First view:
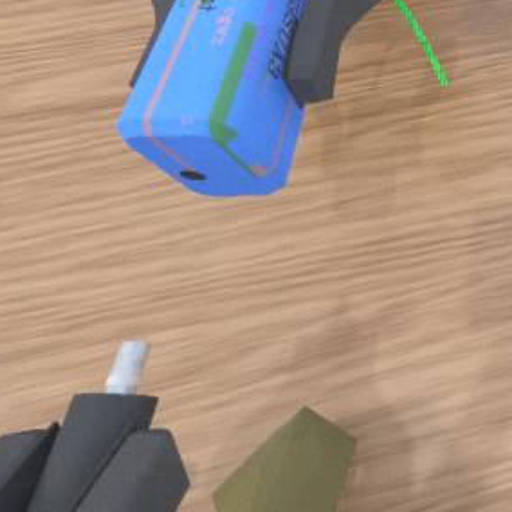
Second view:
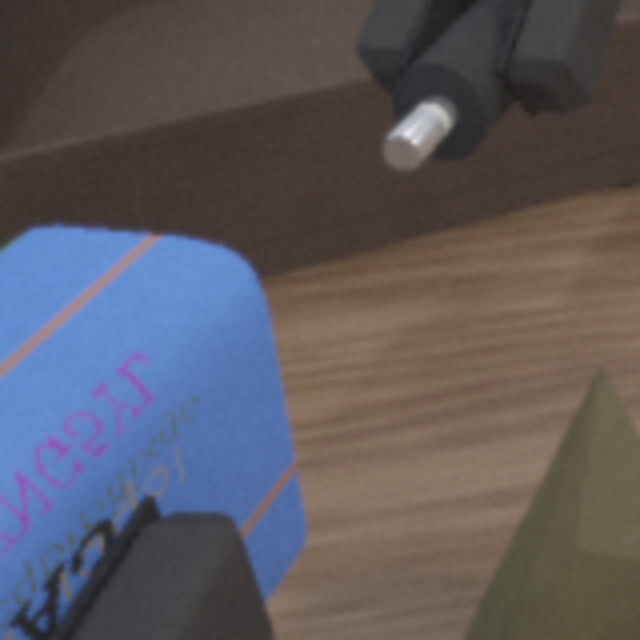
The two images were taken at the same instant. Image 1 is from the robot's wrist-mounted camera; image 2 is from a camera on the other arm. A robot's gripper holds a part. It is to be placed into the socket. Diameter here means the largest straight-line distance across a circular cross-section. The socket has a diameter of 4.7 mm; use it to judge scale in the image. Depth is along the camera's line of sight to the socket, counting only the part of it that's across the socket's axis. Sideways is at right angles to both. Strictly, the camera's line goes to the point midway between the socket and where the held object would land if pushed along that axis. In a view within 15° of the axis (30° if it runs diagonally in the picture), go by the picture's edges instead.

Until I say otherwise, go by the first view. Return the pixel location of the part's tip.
(137, 343)
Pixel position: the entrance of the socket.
(193, 175)
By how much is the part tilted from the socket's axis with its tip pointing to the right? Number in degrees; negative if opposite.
0
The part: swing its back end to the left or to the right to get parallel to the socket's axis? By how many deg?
0°
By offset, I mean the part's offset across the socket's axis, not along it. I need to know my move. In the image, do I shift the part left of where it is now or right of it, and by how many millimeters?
Left of it, 1 mm
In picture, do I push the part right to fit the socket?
No
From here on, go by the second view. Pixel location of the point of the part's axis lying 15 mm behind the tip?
(473, 74)
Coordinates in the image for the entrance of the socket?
(232, 420)
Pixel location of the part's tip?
(401, 153)
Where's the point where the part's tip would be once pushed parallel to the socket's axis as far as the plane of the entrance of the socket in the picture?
(187, 380)
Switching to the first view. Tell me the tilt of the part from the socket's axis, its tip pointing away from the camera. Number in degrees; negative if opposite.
1
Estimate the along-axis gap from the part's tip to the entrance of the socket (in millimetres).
30
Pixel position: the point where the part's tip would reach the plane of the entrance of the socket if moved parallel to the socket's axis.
(199, 168)
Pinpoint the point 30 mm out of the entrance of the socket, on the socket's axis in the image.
(130, 346)
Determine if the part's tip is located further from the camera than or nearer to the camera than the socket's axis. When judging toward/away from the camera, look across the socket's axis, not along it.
Nearer
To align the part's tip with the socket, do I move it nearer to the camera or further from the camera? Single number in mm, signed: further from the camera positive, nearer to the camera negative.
5
